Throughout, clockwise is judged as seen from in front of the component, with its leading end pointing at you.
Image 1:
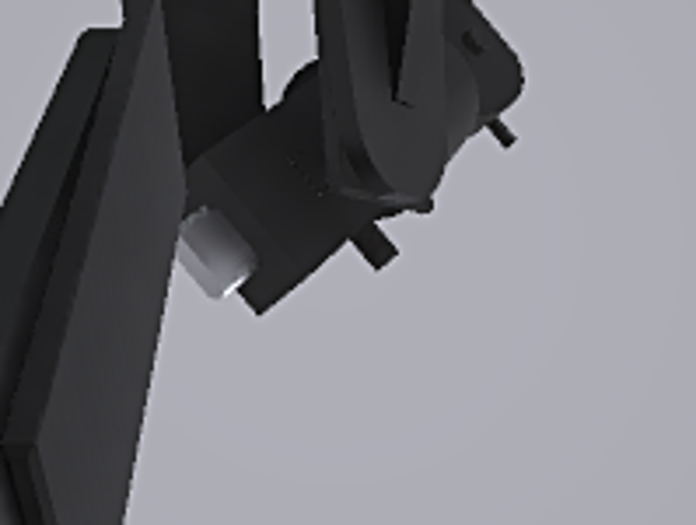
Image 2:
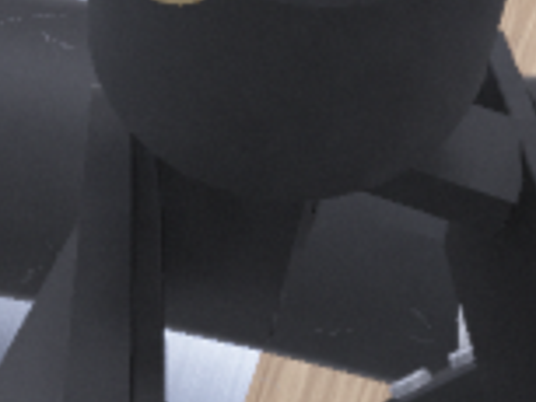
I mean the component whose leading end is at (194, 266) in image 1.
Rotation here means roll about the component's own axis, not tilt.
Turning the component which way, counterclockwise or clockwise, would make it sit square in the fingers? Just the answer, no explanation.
clockwise

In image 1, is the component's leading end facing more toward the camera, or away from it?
toward

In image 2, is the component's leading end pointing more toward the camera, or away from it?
away
